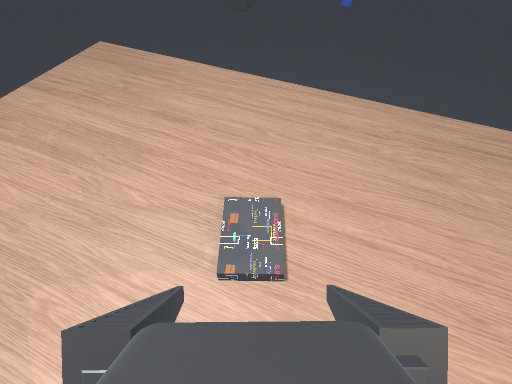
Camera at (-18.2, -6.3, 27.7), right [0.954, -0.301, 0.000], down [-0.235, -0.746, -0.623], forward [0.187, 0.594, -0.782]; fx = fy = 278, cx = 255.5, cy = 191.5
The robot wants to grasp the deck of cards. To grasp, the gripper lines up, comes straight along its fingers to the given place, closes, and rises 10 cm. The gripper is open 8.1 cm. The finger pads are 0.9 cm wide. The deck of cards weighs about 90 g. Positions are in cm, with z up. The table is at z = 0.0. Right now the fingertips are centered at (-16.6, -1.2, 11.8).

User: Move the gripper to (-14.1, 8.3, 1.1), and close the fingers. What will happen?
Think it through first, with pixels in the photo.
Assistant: Open fingertips: (214, 235) and (288, 234)
Their height above the table: 1.1 cm
Way in: clear.
The fingers overlap it by 1.3 cm from their tips.
Width at the pads: 6.5 cm
Once gripped, the pads press on it head-on.
Weight: about 90 g
Center of mass: (251, 236)
The pads can hold that.
Answer: It's held firmly, and lifts cleanly.

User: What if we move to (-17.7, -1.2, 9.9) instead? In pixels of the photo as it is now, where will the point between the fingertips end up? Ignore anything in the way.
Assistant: (237, 308)

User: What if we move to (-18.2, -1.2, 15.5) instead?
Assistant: (220, 275)

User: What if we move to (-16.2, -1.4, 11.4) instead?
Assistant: (263, 295)

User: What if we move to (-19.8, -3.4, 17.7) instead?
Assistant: (182, 325)

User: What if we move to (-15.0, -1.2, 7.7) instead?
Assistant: (277, 305)

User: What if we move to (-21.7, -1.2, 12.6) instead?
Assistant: (160, 317)

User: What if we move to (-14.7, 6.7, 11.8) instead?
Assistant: (247, 184)

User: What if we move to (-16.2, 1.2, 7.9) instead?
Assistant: (251, 277)
